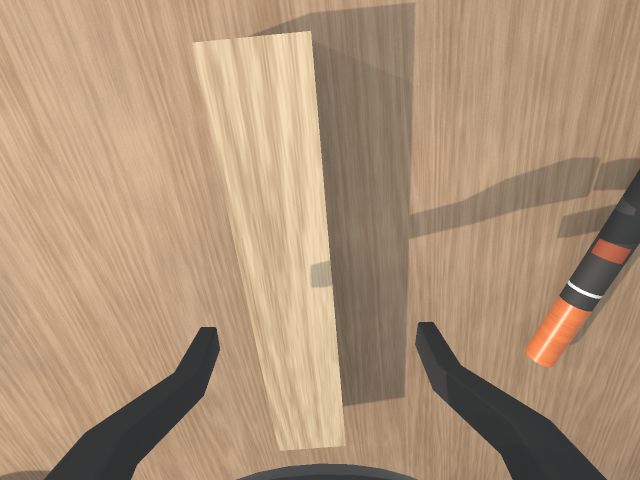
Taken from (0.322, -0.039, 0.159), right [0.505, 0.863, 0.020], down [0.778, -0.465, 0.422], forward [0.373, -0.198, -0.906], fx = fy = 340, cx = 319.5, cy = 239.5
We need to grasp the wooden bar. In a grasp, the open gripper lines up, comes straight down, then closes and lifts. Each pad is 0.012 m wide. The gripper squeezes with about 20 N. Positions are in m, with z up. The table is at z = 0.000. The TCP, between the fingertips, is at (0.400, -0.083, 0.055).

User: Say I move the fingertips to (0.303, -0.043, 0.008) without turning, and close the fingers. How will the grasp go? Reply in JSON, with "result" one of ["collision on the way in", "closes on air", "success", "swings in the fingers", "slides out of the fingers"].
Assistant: {"result": "success"}

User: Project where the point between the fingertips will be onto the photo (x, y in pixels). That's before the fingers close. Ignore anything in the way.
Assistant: (278, 40)

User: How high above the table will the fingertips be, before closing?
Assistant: 0.008 m

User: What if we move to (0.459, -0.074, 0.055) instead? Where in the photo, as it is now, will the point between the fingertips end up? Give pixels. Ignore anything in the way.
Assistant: (401, 415)

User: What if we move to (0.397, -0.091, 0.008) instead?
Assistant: (299, 276)
